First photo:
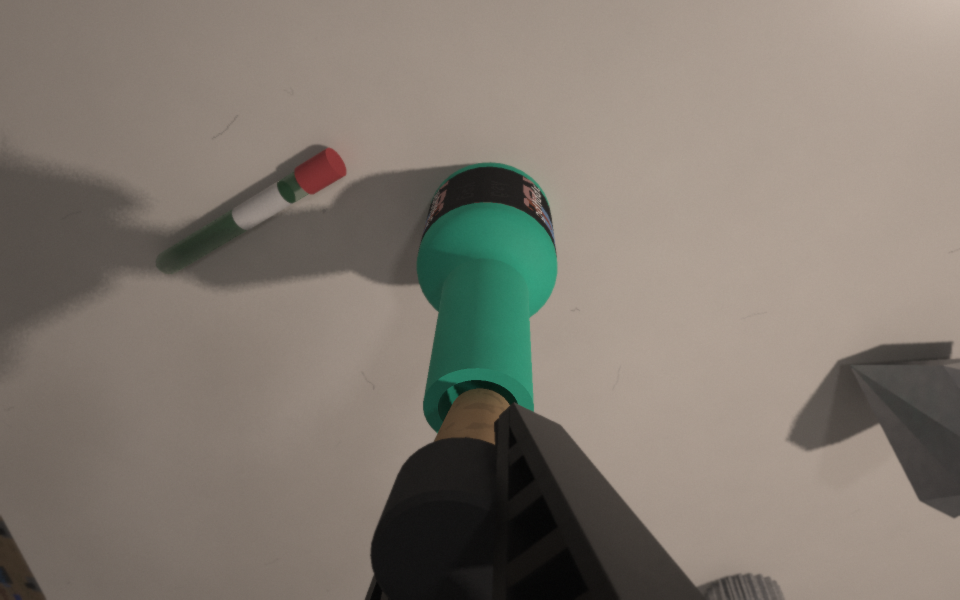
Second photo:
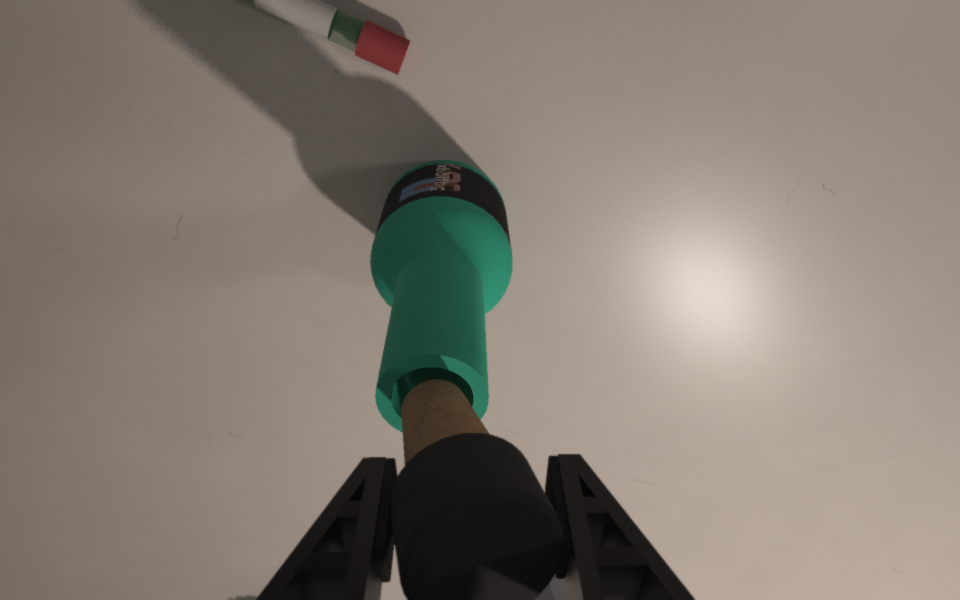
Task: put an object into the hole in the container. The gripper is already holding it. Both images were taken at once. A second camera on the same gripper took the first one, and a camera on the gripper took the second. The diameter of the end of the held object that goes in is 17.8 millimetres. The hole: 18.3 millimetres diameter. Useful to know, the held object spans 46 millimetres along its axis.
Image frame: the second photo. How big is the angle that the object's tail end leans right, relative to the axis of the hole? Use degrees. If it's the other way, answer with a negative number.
11
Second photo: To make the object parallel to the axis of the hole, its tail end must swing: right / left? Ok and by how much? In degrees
11 degrees left
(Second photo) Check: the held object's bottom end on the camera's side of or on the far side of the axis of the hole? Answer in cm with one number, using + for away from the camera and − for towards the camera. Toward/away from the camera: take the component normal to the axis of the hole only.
0.06
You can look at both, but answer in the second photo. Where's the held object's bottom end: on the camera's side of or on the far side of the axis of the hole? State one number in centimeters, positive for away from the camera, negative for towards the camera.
0.06
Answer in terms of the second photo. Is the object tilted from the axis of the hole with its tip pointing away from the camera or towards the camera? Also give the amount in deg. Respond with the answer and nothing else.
14 degrees away
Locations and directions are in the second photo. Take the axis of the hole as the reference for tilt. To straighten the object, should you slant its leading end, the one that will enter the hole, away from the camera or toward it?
toward
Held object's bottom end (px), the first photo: x=481, y=417
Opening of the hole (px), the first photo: x=478, y=410
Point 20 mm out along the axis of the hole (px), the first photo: x=473, y=484
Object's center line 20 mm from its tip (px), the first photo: x=471, y=469
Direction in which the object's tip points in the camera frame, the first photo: [0.10, -0.29, 0.95]
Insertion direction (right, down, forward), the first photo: [0.04, -0.57, 0.82]
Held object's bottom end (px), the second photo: x=434, y=408
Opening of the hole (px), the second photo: x=432, y=399
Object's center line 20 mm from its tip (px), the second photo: x=451, y=462
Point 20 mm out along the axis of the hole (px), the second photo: x=427, y=471
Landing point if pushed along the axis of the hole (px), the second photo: x=434, y=401
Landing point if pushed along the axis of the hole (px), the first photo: x=481, y=410
